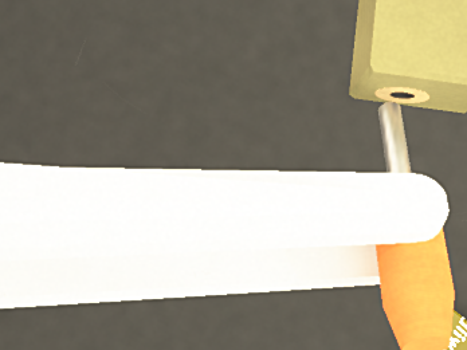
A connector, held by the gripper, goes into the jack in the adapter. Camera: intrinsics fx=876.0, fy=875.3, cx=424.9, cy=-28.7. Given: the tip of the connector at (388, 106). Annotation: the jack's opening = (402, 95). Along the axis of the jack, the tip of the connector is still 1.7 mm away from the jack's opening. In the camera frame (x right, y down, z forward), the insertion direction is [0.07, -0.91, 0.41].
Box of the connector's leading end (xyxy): [381, 101, 396, 111]
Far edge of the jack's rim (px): (401, 98)
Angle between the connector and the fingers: 90°
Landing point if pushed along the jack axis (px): (389, 97)
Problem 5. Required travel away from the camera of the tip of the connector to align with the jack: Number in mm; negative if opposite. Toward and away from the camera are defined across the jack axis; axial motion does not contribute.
-1.9
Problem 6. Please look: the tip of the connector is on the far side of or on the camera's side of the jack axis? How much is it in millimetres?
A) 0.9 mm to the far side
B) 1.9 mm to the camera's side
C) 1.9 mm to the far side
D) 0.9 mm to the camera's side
C
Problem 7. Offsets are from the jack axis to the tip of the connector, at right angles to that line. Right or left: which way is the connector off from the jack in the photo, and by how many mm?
Left, 2.2 mm
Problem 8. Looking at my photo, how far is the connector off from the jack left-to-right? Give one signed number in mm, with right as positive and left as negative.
-2.2 mm
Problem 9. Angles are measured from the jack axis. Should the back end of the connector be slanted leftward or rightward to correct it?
It should be slanted leftward.
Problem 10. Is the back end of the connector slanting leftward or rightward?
It slants rightward.
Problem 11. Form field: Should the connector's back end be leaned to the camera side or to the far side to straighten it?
The back end should be leaned 21° to the far side.
